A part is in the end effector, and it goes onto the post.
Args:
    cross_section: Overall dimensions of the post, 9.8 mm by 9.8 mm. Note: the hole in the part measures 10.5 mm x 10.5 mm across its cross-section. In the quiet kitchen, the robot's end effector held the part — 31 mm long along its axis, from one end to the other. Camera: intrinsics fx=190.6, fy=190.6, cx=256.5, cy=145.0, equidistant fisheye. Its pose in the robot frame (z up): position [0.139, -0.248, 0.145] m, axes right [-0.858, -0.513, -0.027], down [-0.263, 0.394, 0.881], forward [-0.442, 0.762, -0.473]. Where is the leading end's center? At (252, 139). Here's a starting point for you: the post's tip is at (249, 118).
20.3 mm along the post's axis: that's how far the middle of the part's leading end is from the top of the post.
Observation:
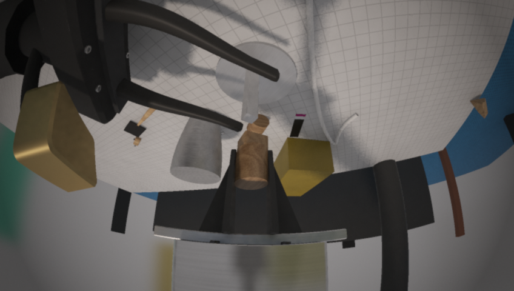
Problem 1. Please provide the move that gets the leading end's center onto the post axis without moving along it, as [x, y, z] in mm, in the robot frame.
[0.1, 6.1, 0.0]
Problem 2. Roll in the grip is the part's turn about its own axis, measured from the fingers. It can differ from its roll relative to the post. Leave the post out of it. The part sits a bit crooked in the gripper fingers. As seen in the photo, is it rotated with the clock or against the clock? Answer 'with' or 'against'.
with
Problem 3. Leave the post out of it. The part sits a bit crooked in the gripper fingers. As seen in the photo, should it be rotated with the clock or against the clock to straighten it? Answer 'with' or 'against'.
against
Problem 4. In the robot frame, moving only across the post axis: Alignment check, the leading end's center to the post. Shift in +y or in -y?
+y
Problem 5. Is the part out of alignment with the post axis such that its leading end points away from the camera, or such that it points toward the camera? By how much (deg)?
Away, 2 degrees
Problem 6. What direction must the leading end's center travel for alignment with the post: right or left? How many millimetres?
Left, 2.9 mm
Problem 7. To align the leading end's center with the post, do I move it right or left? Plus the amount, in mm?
Left, 2.9 mm
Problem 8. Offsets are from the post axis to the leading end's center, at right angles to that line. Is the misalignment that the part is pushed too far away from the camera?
No
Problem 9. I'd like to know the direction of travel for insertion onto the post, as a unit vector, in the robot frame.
[0.00, 0.00, -1.00]
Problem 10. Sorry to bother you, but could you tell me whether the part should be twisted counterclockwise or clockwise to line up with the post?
Clockwise
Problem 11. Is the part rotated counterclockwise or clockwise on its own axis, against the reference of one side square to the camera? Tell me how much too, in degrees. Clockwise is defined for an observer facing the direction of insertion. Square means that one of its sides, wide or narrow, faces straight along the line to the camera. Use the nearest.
Clockwise, 22 degrees
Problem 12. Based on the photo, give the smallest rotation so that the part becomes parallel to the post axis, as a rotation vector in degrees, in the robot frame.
[-2, -1, 0]
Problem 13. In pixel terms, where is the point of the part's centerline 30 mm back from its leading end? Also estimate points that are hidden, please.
(250, 182)
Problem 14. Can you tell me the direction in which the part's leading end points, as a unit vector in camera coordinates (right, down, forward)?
[0.02, -0.86, 0.51]
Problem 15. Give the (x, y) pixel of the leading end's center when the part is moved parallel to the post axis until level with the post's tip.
(253, 114)
